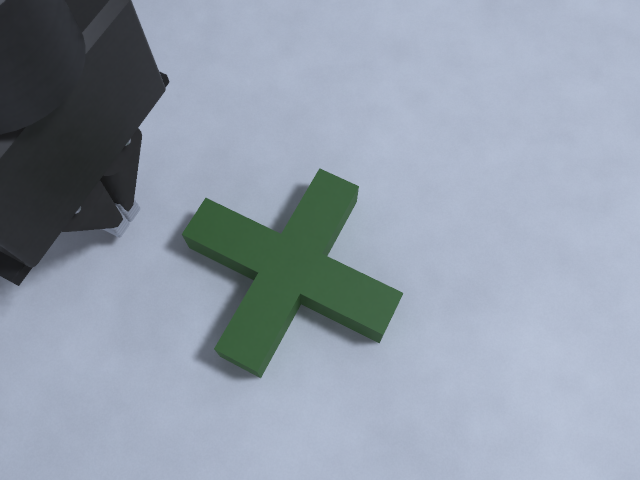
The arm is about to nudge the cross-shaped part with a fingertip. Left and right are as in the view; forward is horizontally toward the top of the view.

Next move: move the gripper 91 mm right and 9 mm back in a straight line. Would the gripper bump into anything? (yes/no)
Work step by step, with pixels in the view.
Path of the gripper's tip: (116, 215) to (304, 233)
Height above the table: 9 mm to 9 mm
After 30 mm, a finger hits the cross-shaped part at (199, 208).
Answer: yes
